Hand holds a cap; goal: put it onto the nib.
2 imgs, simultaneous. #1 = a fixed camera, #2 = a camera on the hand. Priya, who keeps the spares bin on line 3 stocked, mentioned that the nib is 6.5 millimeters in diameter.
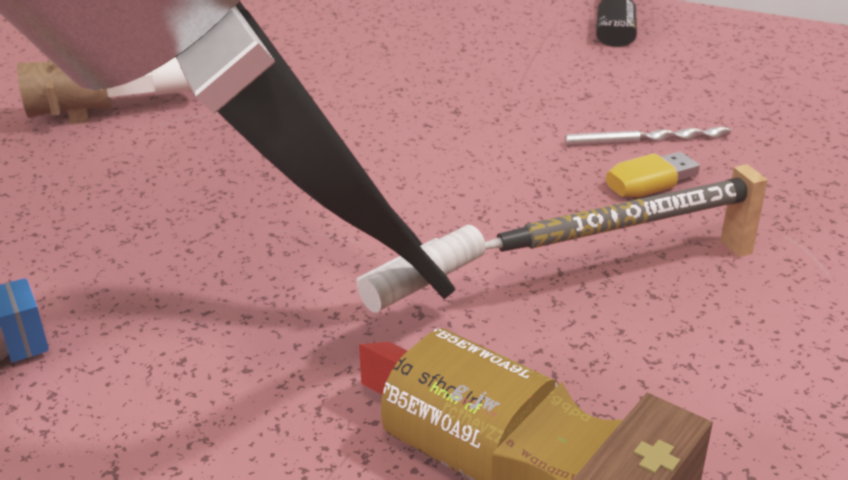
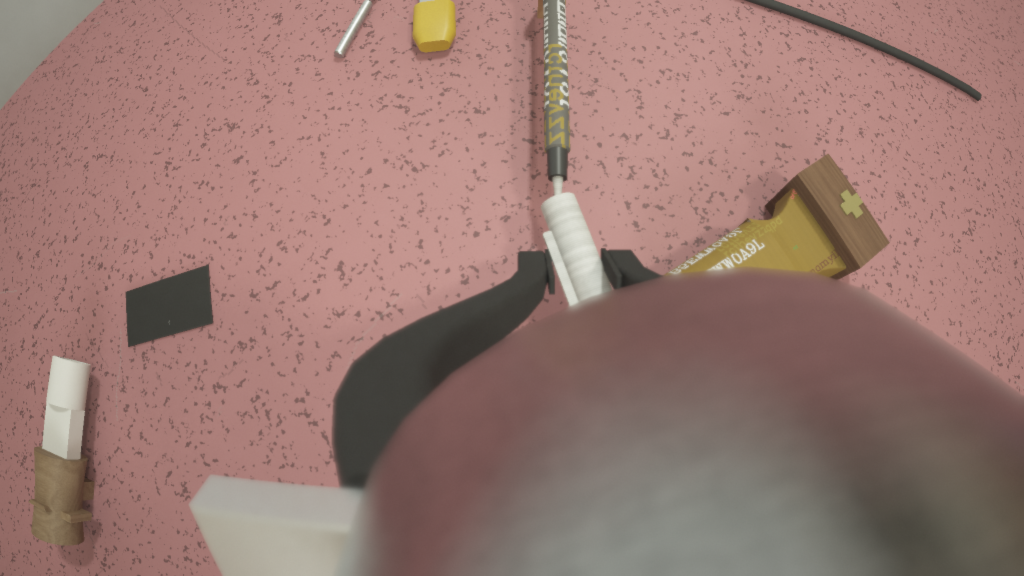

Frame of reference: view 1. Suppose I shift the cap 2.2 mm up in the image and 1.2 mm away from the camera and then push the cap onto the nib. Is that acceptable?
No. That move goes the wrong way. Tilt the cap's tail end 12.6° up in the image and 15.9° away from the camera, pivoting on its leading end. Move the cap 2.2 mm down in the image and 1.2 mm away from the camera. Then slide it straight on.
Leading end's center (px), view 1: [474, 240]
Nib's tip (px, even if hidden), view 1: [481, 246]
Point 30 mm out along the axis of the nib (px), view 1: [387, 267]
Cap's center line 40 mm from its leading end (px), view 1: [369, 295]
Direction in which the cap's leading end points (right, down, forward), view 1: [0.76, -0.38, 0.53]
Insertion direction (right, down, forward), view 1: [0.94, -0.20, 0.29]
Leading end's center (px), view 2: [557, 200]
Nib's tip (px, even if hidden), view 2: [557, 196]
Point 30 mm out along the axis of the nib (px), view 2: [558, 296]
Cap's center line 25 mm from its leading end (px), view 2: [588, 280]
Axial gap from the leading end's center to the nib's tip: 2.4 mm
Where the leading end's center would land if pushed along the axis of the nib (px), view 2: [557, 193]
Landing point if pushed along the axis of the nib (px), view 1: [481, 239]

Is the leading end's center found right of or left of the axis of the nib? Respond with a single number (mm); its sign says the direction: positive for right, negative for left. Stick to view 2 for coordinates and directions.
-0.2
